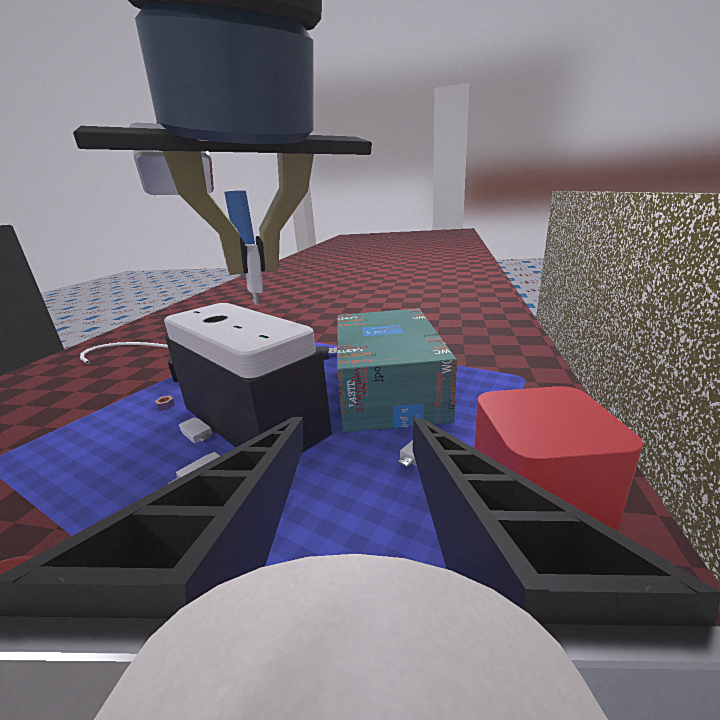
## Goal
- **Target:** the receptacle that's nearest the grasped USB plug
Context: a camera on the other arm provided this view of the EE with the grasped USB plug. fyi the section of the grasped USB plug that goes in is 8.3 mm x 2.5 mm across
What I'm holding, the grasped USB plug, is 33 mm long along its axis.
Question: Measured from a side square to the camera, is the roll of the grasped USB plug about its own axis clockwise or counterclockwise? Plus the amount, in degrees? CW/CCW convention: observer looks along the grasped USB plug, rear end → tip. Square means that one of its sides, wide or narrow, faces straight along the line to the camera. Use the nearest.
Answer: Can't tell exactly from this view: probably between 4° counterclockwise and 36° counterclockwise. A closer look or another angle would help.
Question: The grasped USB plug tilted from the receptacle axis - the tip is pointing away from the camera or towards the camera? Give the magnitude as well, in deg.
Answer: 2° towards
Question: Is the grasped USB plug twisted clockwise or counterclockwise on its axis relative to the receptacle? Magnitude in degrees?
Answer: Unclear from this view: probably between 35° clockwise and 3° clockwise. I'd look again from closer, or from another side.
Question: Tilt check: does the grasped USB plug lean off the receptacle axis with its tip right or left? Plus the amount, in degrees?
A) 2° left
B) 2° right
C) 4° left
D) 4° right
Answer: C
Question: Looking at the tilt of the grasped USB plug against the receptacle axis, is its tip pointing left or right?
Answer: left
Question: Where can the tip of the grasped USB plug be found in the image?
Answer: x=256, y=303
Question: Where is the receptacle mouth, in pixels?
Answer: x=263, y=336
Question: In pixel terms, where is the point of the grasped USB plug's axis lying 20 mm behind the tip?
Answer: x=252, y=268
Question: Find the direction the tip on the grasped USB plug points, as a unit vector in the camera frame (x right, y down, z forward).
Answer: [0.01, 0.94, 0.35]
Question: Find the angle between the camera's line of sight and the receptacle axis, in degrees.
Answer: 71
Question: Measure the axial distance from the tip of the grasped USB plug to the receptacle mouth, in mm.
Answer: 20.8
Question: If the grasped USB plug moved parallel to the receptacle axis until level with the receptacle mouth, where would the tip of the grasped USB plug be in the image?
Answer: x=262, y=336
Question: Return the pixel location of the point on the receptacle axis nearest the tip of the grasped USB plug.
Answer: x=257, y=303
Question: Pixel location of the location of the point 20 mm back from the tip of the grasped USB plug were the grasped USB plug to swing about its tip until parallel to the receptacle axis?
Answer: x=250, y=268
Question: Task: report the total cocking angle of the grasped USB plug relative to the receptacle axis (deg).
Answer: 5
